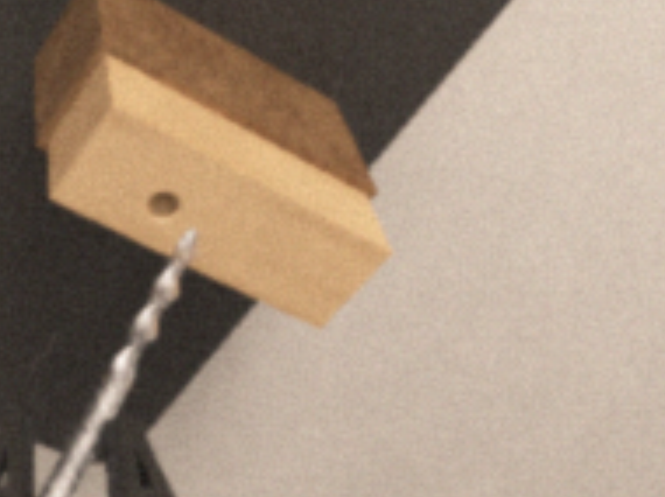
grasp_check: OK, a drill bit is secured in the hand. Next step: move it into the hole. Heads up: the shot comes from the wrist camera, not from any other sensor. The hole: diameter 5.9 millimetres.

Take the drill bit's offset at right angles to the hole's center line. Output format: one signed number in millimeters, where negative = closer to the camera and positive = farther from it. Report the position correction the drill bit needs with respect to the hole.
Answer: -3
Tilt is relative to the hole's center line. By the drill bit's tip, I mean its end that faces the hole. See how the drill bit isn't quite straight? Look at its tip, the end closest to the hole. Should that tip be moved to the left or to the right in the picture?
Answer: Left
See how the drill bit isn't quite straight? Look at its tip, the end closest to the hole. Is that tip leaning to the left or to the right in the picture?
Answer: Right
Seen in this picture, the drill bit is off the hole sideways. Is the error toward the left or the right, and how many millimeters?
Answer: Toward the right, 4 mm
